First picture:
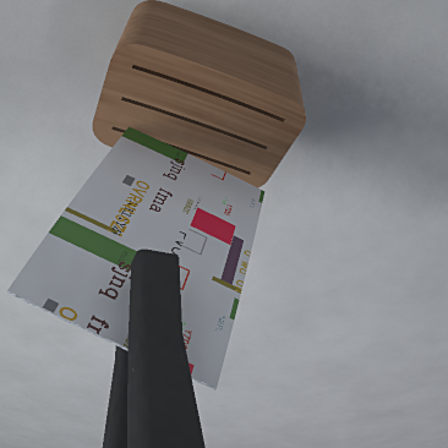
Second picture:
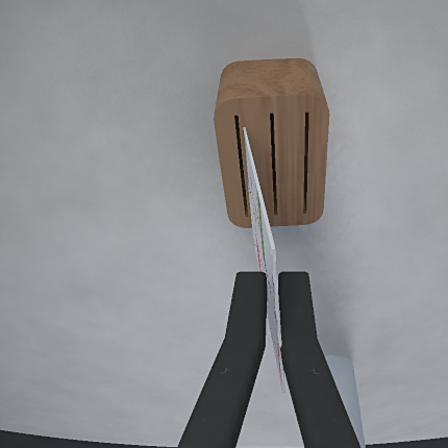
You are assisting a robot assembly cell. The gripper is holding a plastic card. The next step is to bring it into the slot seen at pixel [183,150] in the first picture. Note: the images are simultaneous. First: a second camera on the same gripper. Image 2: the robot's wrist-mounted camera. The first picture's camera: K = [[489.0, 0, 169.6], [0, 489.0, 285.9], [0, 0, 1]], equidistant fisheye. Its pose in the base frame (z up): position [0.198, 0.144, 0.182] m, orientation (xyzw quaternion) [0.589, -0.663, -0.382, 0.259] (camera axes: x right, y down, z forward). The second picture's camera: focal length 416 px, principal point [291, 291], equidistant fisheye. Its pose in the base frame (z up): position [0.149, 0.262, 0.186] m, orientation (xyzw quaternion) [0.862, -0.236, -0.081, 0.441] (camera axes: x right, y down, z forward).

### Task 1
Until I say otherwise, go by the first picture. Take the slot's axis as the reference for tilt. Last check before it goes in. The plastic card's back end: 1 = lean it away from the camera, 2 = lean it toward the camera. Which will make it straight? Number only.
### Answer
1

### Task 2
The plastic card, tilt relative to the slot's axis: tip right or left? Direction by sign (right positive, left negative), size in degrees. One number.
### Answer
10

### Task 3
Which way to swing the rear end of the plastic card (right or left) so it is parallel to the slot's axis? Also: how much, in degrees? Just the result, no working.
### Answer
10 degrees right

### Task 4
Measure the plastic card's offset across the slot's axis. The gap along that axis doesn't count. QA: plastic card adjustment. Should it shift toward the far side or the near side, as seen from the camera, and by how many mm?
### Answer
Far side, 1.6 mm

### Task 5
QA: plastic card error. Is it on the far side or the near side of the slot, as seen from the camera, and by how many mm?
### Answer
Near side, 1.6 mm
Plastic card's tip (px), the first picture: [197, 158]
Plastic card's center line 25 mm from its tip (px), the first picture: [179, 196]
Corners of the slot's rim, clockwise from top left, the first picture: [114, 127], [249, 171], [248, 174], [113, 130]
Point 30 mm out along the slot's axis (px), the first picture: [175, 207]
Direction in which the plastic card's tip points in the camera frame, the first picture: [0.27, -0.68, 0.68]
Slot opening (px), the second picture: [241, 170]
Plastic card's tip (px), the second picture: [249, 187]
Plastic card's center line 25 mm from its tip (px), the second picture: [255, 216]
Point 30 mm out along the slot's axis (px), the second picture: [240, 217]
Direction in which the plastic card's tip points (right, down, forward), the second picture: [-0.17, -0.64, 0.75]
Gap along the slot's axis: 5.8 mm
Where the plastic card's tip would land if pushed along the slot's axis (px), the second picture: [249, 178]
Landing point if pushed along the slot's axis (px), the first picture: [198, 148]

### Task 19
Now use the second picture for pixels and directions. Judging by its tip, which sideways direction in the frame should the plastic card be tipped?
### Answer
Right

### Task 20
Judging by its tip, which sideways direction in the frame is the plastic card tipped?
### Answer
Left

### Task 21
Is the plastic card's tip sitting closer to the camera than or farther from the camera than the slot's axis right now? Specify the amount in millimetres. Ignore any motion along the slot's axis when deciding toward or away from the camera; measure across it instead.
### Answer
4.5 mm farther

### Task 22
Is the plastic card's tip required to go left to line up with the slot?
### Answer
Yes

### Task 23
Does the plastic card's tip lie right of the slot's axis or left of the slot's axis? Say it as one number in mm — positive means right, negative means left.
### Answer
3.3

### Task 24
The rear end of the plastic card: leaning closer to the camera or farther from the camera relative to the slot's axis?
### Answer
Closer

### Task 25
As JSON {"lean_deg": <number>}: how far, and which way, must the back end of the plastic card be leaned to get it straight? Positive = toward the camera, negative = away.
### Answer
{"lean_deg": -13}
